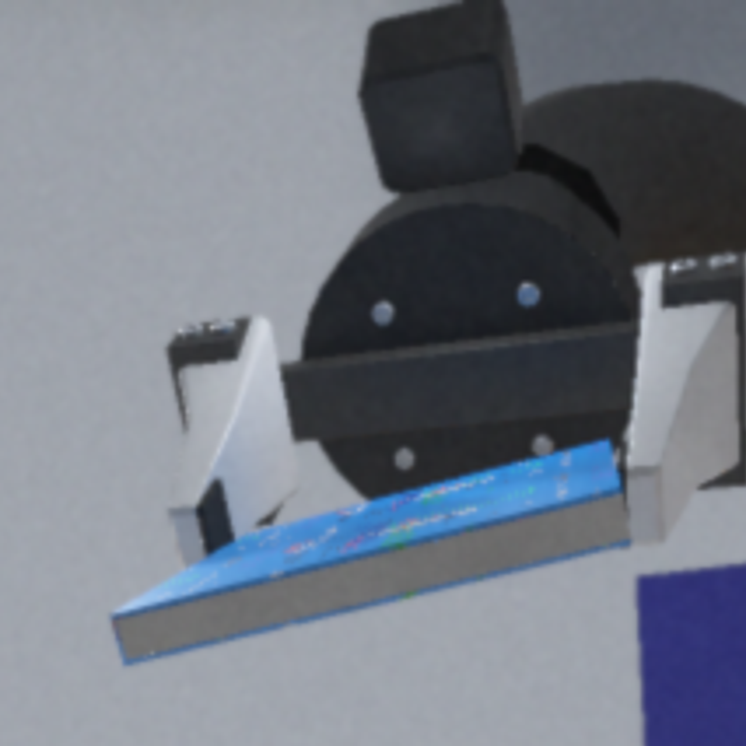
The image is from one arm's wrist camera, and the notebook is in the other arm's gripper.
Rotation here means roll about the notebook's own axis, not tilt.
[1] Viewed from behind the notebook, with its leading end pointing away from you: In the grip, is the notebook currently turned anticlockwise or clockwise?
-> clockwise
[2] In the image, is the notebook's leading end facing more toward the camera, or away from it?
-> toward
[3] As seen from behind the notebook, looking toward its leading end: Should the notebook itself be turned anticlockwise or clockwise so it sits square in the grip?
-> anticlockwise
